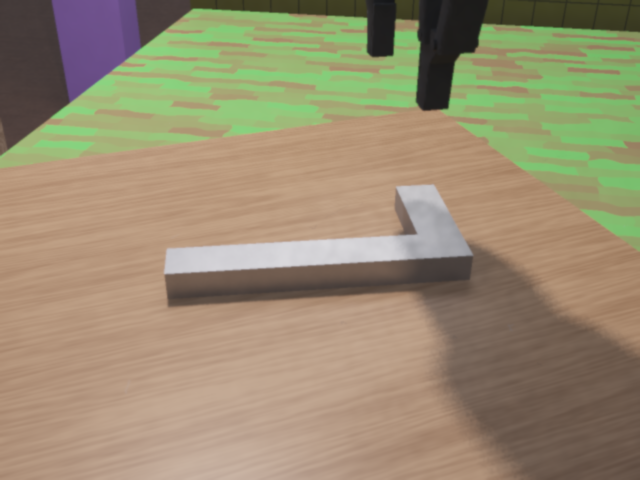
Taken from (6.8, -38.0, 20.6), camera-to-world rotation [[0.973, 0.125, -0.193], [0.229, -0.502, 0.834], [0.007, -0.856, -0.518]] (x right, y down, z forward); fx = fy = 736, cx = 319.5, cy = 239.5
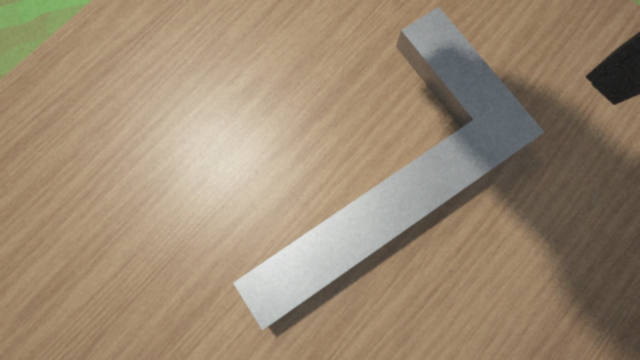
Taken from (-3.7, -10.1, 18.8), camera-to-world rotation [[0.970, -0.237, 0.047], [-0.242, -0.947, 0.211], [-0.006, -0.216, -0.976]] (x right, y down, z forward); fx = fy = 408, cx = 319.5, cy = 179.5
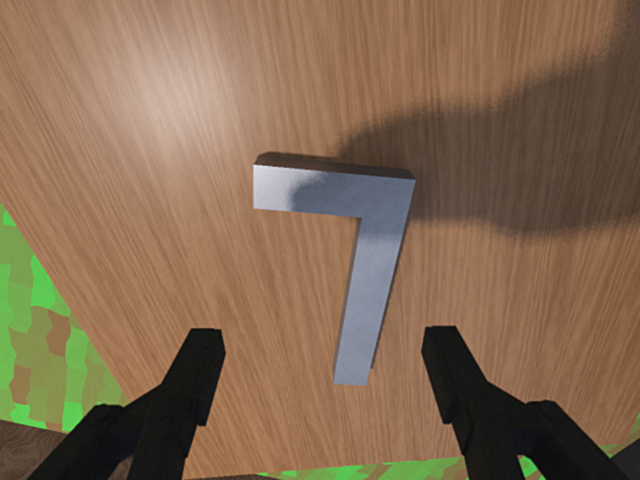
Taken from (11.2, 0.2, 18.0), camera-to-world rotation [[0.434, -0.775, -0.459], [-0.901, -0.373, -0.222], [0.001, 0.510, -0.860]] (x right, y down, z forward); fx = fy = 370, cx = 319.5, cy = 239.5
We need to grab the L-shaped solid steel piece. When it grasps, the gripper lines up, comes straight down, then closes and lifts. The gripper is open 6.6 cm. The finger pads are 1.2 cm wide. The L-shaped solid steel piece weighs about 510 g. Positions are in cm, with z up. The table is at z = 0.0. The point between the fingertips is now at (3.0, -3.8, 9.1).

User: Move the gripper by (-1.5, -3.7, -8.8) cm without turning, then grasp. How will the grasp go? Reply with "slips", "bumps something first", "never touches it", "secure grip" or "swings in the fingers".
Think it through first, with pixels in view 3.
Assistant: Open fingertips: (311, 264) and (425, 263)
Their height above the table: 0.2 cm
Way in: clear.
The fingers overlap it by 1.2 cm from their tips.
Width at the pads: 2.2 cm
Once gripped, the pads press on it about 5° from head-on.
Weight: about 510 g
Center of mass: (352, 266), 1.0 cm horizontally from the middle of where it's gripped
The pads can hold that.
Answer: secure grip

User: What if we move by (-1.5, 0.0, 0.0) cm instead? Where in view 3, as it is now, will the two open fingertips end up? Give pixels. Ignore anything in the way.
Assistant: (210, 368) and (398, 367)

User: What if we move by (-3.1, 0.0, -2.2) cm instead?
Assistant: (212, 351) and (368, 349)
